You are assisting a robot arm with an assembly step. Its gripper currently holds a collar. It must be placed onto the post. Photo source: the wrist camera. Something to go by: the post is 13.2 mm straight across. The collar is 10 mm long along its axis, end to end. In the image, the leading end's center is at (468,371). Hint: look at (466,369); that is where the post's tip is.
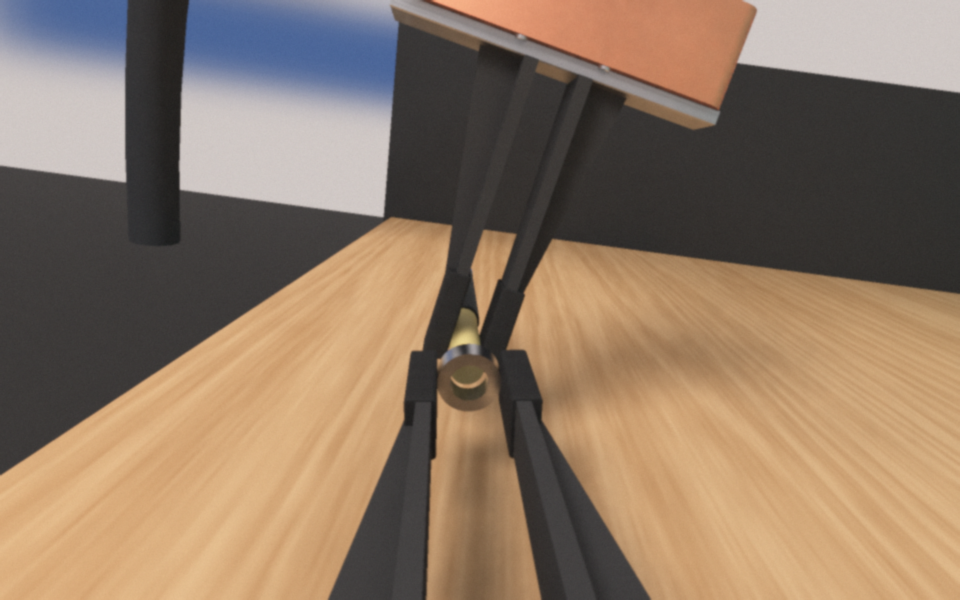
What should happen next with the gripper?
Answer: It's lined up and straight, so slide it straight on.
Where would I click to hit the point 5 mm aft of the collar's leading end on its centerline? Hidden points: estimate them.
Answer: (468,377)
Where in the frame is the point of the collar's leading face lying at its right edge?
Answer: (498,368)
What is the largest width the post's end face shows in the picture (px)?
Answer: 34
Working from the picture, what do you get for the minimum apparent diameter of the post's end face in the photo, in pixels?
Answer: 30
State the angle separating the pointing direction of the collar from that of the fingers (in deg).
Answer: 0
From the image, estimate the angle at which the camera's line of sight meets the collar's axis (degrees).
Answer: 27
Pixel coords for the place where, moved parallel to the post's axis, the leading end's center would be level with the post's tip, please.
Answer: (468,369)
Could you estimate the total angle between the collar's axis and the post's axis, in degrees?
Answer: 0
